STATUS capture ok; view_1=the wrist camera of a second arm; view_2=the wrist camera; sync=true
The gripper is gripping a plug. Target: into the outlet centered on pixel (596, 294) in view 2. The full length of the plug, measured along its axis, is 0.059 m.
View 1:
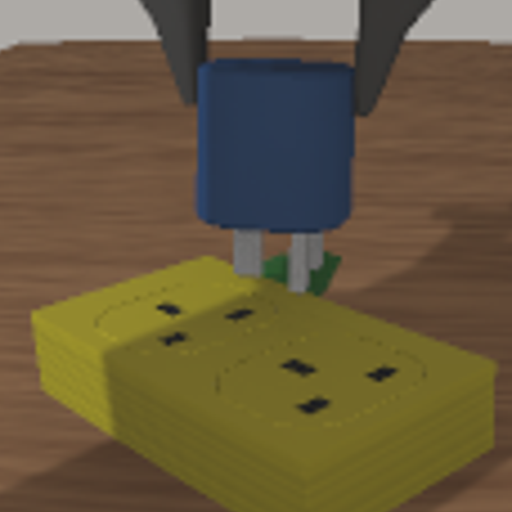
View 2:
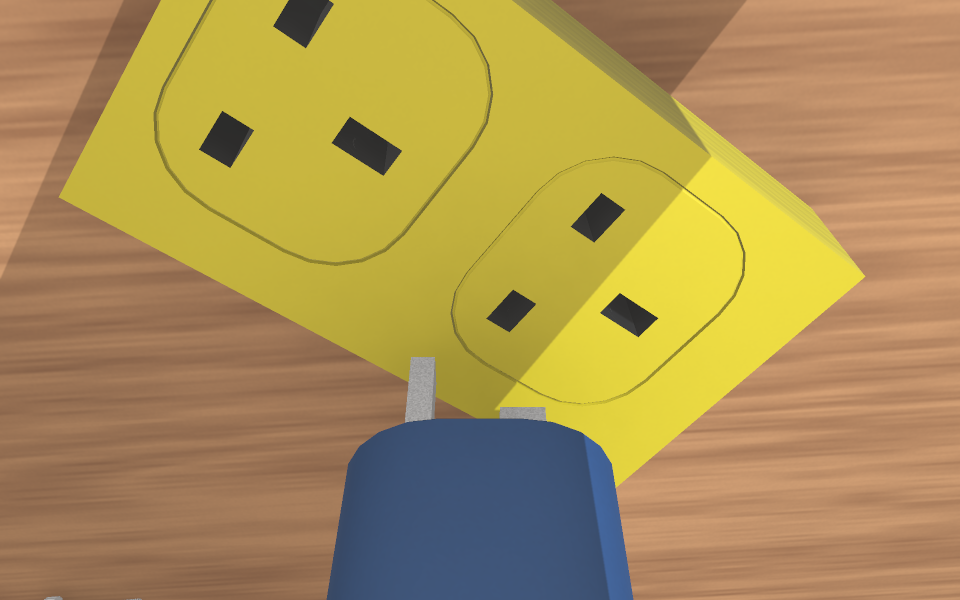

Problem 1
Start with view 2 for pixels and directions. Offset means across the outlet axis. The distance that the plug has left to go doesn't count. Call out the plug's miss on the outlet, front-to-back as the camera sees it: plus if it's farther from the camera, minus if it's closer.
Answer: +19.0 mm

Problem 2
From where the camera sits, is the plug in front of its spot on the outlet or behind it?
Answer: behind

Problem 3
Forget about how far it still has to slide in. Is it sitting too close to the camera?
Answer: No

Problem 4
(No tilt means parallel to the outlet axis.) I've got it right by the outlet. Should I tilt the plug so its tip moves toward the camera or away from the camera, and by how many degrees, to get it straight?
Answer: Tip away from the camera, 4°

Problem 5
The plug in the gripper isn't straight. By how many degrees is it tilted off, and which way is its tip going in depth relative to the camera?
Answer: 4°, tip toward the camera

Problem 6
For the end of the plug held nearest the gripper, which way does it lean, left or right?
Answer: left

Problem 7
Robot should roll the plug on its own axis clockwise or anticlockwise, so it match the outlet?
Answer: clockwise

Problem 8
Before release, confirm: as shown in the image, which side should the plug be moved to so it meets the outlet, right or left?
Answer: Right

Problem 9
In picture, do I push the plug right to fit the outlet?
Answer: Yes

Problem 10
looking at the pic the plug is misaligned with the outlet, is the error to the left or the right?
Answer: to the left
